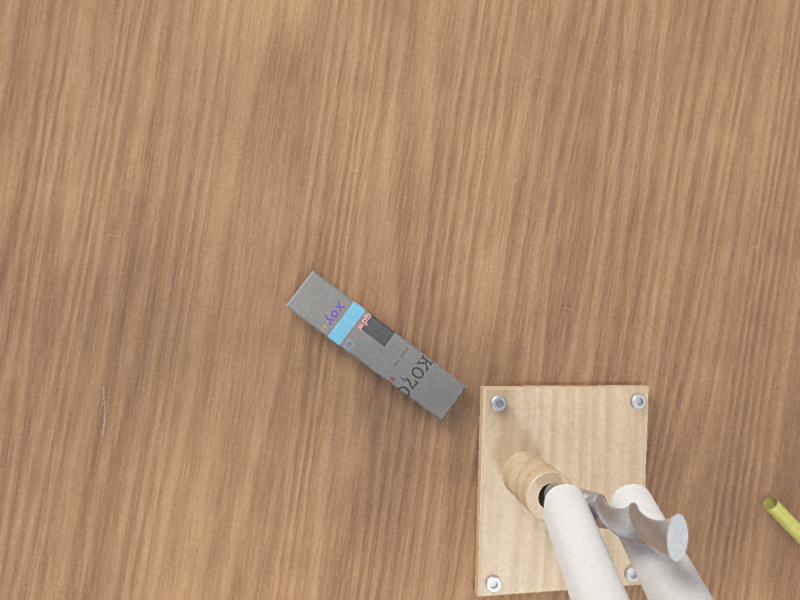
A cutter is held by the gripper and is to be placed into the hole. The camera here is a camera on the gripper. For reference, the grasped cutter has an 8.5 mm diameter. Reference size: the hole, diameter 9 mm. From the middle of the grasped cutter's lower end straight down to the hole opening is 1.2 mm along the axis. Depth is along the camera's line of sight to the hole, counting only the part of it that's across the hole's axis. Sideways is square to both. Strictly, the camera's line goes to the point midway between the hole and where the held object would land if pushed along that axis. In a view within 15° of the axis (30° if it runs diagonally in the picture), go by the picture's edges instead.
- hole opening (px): (550, 496)
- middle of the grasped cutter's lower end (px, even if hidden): (556, 495)
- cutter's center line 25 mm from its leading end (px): (579, 503)
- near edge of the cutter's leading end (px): (547, 488)
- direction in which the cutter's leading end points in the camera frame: [0.00, 0.25, 0.97]
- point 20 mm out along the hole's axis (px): (579, 521)
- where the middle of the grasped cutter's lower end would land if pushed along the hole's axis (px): (554, 494)

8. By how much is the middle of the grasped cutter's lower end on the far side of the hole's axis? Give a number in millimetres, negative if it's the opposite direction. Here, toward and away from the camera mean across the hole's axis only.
0

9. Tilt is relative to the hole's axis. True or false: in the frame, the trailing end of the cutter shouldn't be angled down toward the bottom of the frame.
False

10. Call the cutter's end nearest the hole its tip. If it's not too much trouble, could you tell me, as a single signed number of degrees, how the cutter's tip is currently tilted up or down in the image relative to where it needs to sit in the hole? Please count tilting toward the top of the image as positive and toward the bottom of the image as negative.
-6°

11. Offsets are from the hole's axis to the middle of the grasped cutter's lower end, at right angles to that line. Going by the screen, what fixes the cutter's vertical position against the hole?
Bring it lower

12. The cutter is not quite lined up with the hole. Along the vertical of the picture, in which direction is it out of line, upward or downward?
Upward

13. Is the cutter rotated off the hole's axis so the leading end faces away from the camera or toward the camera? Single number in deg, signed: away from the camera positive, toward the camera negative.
+18
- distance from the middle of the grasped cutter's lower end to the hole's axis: 2 mm
